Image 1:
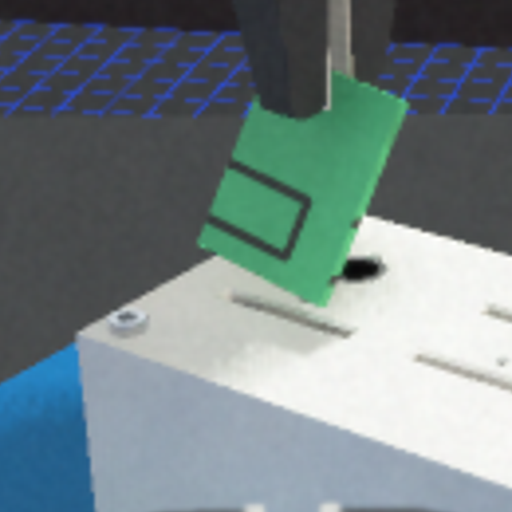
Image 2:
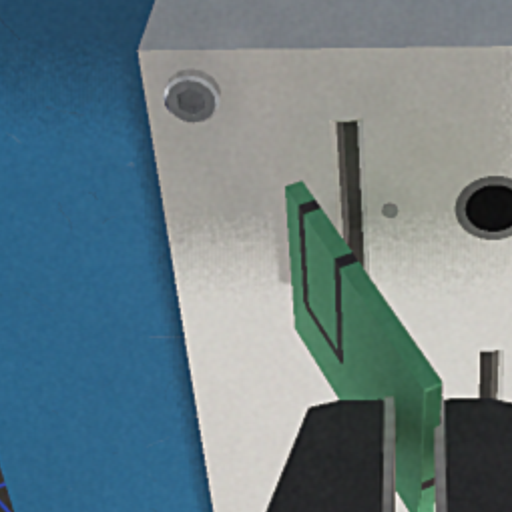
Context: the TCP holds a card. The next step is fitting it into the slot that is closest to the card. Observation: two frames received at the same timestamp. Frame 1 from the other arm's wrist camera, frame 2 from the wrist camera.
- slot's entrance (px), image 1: [286, 312]
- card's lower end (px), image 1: [260, 276]
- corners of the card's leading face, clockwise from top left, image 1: [196, 244], [205, 246], [326, 308], [318, 307]
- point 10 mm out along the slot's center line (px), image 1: [282, 252]
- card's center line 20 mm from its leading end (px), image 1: [310, 150]
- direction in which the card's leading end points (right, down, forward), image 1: [-0.37, 0.92, 0.14]
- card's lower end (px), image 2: [297, 257]
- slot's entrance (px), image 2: [351, 210]
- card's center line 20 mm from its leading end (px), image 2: [376, 377]
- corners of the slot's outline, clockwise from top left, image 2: [335, 124], [357, 124], [365, 287], [345, 288]
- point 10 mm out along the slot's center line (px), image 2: [348, 260]
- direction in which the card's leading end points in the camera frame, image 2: [-0.48, -0.65, 0.59]
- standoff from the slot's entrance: 8.7 mm
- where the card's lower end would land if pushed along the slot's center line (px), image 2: [302, 214]
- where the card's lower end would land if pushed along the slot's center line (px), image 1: [263, 328]
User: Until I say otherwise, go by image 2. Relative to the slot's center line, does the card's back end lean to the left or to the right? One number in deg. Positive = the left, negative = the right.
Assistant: -29
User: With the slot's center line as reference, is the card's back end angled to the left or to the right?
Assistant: right
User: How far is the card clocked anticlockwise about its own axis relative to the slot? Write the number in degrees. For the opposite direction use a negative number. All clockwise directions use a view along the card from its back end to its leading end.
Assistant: 0
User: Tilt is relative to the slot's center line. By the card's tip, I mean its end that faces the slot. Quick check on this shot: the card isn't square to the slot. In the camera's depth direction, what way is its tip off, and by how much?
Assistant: Toward the camera, 6°
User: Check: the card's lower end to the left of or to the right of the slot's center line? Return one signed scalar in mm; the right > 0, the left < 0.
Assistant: -5.9
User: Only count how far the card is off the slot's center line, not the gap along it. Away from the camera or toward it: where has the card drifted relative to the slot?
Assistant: Away from it
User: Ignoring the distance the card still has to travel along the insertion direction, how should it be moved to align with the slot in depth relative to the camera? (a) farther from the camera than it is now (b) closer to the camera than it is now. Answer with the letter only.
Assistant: b
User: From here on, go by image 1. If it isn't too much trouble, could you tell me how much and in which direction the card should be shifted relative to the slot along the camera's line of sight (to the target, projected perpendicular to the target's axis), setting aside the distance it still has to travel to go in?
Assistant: 4.8 mm away from the camera
